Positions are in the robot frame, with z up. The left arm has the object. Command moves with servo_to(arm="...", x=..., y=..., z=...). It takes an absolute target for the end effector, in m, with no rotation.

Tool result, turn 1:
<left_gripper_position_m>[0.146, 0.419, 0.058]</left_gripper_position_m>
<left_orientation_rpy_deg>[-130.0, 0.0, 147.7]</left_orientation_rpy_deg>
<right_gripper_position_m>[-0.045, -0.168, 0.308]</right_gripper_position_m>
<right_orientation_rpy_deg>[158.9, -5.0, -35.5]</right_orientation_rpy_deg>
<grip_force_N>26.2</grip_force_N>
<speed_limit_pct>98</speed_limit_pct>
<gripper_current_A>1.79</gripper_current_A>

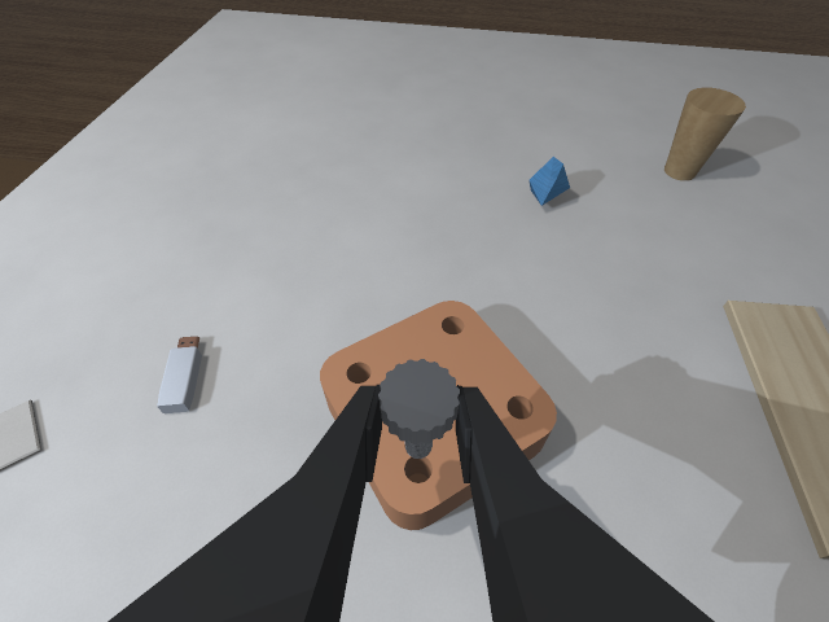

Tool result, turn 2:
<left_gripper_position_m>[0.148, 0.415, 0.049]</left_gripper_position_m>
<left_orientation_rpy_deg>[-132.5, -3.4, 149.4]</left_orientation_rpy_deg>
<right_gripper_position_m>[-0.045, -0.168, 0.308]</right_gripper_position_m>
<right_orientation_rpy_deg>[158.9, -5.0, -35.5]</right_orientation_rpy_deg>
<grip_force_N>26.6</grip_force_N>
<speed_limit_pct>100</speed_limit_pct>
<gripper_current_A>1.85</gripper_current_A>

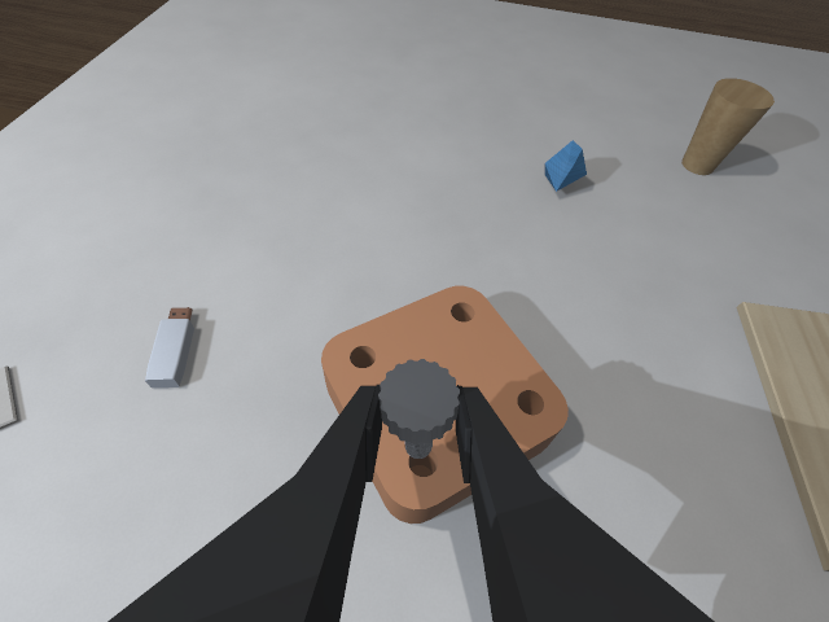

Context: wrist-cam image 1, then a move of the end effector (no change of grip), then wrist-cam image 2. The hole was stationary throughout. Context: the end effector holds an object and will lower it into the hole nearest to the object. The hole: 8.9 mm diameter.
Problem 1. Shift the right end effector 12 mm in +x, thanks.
servo_to(arm="right", x=-0.033, y=-0.168, z=0.308)

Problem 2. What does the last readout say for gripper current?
1.85 A
